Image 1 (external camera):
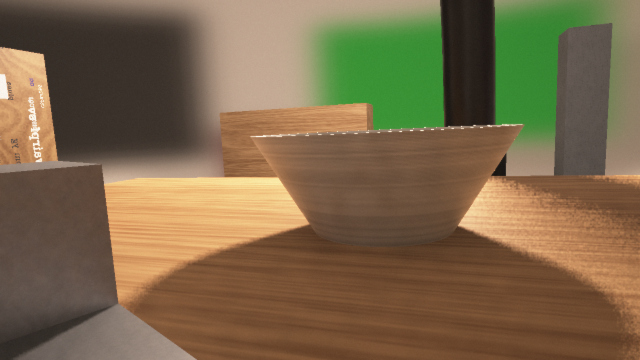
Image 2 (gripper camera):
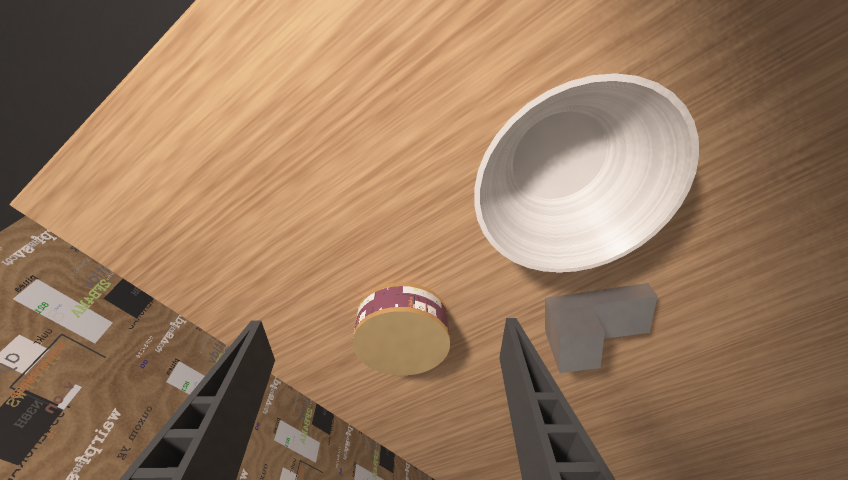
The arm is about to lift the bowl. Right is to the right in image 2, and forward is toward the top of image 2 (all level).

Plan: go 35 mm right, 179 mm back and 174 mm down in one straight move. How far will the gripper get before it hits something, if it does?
About 215 mm
